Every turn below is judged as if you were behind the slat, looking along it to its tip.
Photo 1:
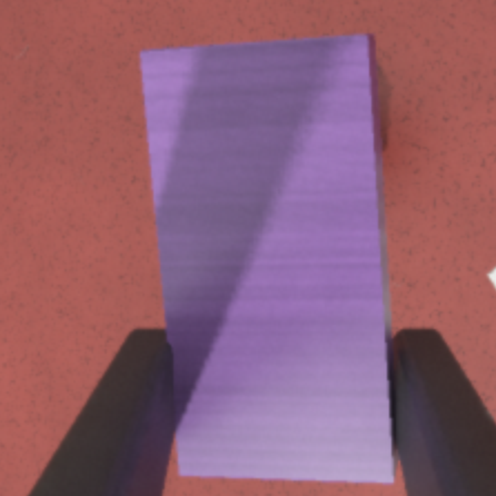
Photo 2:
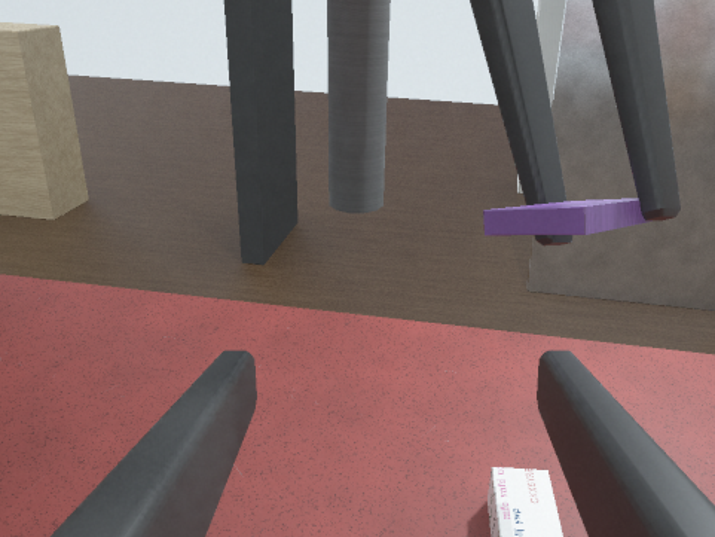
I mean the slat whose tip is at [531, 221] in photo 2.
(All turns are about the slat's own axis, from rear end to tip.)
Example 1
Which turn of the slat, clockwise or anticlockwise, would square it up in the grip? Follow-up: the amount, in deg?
13° clockwise
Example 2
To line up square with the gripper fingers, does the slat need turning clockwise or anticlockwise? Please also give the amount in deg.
13° clockwise
